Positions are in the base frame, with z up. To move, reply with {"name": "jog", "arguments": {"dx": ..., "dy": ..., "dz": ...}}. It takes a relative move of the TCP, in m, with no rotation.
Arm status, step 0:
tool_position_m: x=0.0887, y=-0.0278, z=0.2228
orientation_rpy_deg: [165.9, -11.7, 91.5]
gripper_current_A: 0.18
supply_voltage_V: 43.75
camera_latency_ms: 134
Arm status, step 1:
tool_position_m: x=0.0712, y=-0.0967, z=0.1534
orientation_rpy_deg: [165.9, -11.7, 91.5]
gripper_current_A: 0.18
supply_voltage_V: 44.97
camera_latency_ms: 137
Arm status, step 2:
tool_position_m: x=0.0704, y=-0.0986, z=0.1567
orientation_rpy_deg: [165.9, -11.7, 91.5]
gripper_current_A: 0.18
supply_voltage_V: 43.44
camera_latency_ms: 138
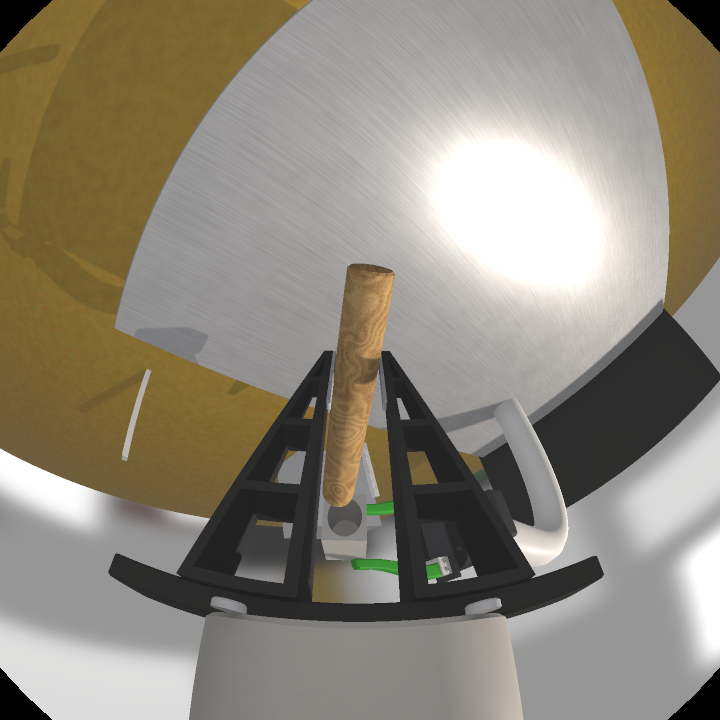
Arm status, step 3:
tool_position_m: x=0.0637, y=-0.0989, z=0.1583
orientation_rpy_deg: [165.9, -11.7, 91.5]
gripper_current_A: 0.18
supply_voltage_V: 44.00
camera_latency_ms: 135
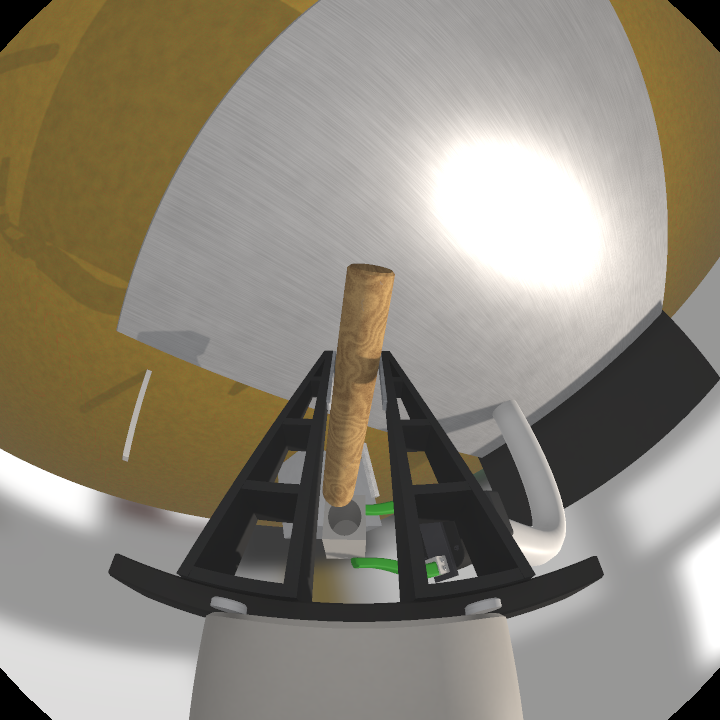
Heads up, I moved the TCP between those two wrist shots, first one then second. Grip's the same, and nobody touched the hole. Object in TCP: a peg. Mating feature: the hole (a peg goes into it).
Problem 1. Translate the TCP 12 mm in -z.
{"name": "jog", "arguments": {"dx": 0.0000, "dy": 0.0000, "dz": -0.0120}}
